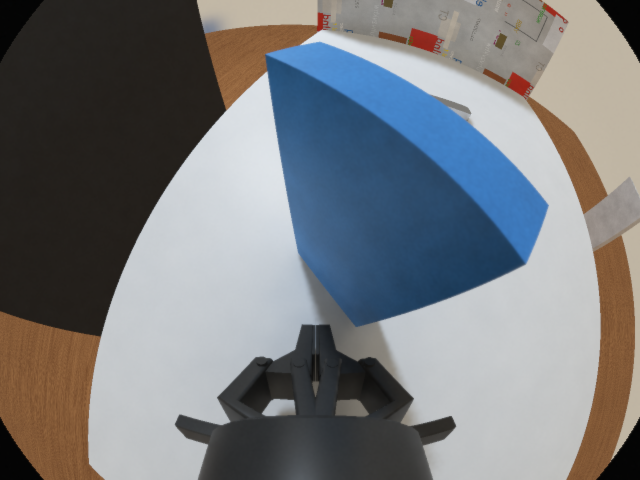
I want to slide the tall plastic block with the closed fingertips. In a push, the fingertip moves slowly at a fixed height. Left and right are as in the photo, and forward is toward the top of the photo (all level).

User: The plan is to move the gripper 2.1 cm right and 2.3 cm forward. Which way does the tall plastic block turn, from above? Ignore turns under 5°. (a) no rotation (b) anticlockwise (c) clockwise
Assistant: b
